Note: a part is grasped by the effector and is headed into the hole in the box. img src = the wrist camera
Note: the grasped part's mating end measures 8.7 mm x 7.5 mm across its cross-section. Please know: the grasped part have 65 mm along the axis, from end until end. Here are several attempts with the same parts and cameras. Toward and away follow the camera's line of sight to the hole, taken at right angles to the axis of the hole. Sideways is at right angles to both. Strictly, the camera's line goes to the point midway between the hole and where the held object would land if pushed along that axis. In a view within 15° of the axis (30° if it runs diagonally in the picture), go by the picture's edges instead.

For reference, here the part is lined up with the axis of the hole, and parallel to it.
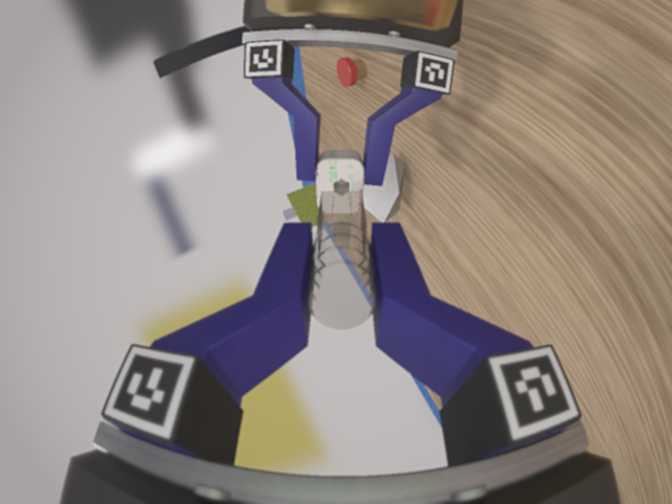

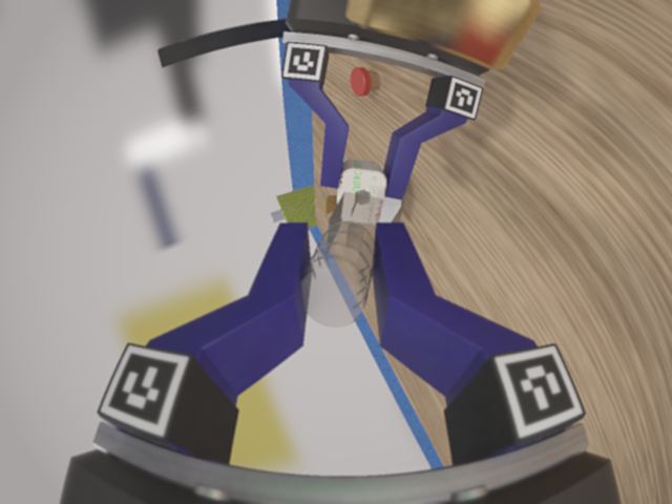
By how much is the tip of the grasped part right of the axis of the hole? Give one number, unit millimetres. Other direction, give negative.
1.1
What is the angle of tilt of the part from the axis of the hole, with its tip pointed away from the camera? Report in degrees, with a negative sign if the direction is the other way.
4
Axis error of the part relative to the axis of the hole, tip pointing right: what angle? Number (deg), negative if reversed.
12
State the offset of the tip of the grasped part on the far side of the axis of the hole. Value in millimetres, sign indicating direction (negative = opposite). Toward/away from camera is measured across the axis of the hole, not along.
-3.0
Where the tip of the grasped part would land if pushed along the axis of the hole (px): (364, 191)
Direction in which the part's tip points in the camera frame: [0.23, -0.57, 0.79]
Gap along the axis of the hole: 9.5 mm

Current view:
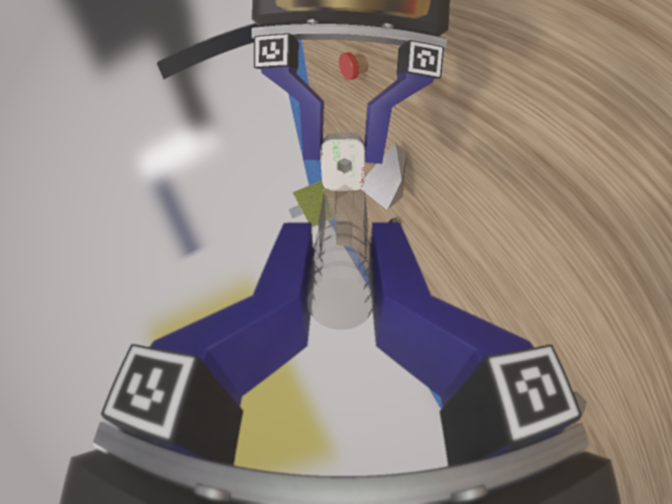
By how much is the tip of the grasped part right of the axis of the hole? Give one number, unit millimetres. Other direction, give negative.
0.2
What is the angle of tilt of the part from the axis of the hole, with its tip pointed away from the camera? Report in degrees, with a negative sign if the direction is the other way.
-1
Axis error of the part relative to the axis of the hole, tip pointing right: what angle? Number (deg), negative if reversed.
1
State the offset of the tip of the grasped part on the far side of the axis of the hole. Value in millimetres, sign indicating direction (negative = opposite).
4.7
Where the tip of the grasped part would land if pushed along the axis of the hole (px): (345, 174)
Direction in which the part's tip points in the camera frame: [0.04, -0.64, 0.77]
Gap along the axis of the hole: 23.0 mm

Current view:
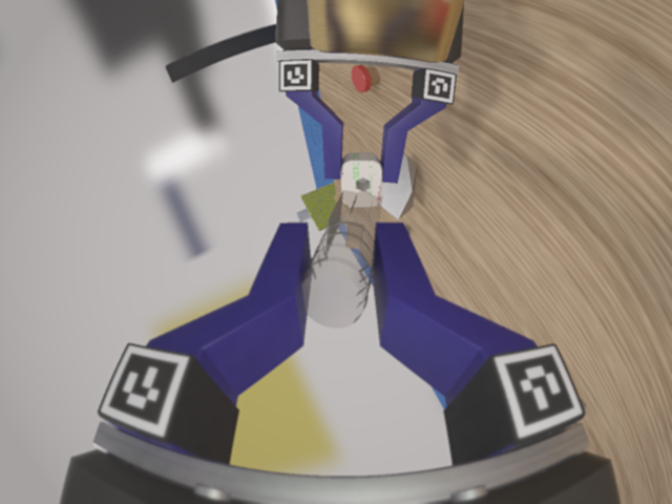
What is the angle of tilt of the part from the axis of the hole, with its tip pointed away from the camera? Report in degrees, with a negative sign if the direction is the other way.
2
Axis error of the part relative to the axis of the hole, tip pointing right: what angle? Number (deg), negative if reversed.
10
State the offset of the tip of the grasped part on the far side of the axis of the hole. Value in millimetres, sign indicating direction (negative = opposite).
-6.5
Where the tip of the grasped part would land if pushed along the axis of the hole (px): (362, 174)
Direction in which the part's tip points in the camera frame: [0.22, -0.59, 0.78]
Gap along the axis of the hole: 29.7 mm

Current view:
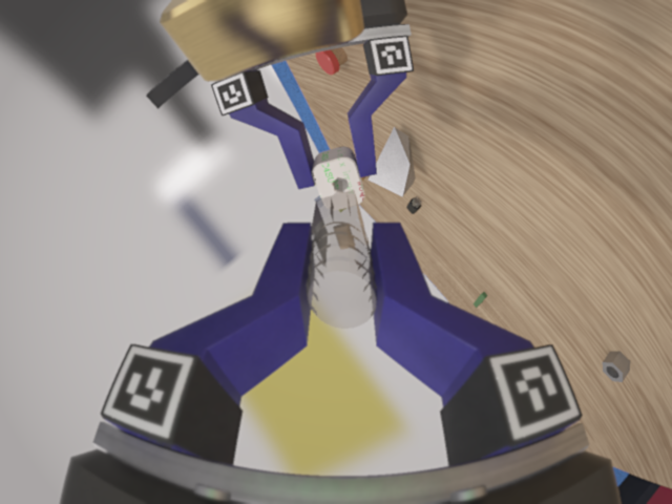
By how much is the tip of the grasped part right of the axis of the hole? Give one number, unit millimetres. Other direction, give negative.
-0.5
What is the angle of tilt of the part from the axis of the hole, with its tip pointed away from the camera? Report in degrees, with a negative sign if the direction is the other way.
8
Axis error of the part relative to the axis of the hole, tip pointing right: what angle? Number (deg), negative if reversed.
0
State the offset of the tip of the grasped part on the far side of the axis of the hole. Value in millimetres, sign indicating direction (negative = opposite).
-1.7
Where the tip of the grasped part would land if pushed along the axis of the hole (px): (339, 182)
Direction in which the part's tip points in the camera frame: [0.00, -0.58, 0.81]
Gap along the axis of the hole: 16.4 mm

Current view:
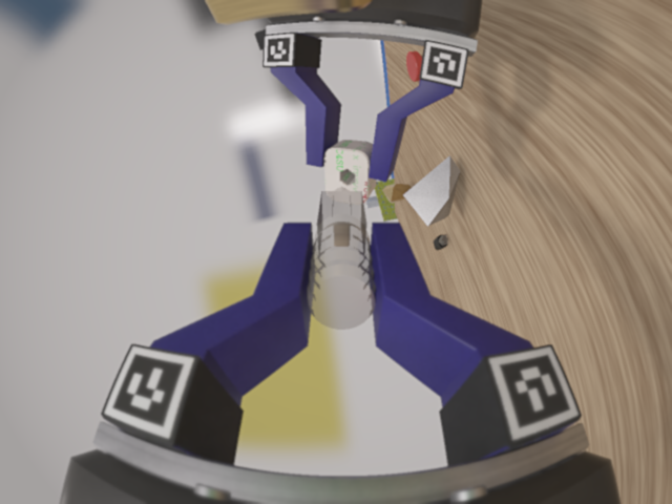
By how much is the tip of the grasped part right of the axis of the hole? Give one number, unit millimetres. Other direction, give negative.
3.1
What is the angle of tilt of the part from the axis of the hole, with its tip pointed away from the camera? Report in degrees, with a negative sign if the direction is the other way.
14
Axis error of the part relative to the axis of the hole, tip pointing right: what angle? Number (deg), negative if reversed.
-15
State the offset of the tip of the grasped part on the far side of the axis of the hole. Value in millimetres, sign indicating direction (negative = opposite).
2.3
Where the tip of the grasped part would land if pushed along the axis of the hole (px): (349, 184)
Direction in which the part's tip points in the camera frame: [0.01, -0.62, 0.78]
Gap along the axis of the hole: 11.1 mm

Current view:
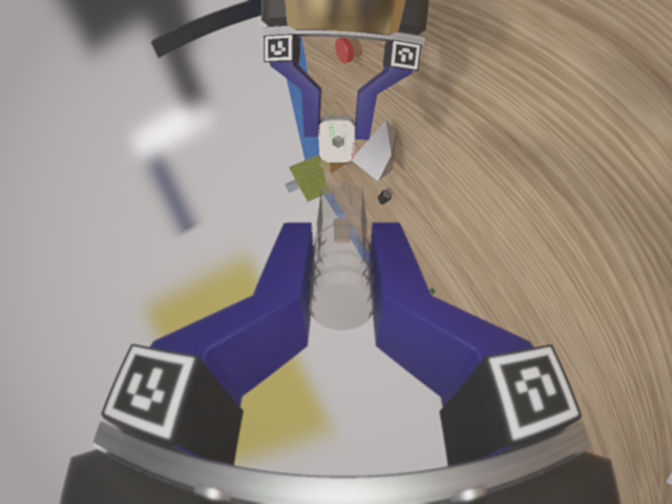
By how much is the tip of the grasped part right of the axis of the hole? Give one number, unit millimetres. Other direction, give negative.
2.3
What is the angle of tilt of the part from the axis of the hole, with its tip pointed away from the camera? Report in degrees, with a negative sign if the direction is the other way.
1
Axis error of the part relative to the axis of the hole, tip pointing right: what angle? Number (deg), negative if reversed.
0
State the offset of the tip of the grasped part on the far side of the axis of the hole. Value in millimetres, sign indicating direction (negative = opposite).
0.6
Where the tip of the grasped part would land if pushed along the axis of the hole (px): (341, 142)
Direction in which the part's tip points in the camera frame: [0.01, -0.68, 0.73]
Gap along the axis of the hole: 58.8 mm

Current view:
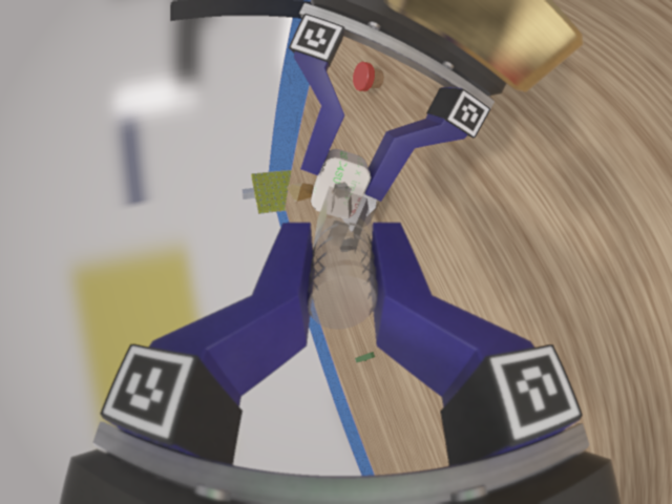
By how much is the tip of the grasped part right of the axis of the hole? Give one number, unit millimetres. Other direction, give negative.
0.0
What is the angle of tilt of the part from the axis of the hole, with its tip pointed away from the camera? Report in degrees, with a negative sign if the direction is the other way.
0
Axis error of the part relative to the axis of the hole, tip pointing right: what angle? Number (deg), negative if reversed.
0
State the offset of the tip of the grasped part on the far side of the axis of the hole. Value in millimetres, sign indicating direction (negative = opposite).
0.0
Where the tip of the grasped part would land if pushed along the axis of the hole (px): (341, 190)
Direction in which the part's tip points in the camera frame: [0.01, -0.62, 0.78]
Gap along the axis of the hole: 4.3 mm
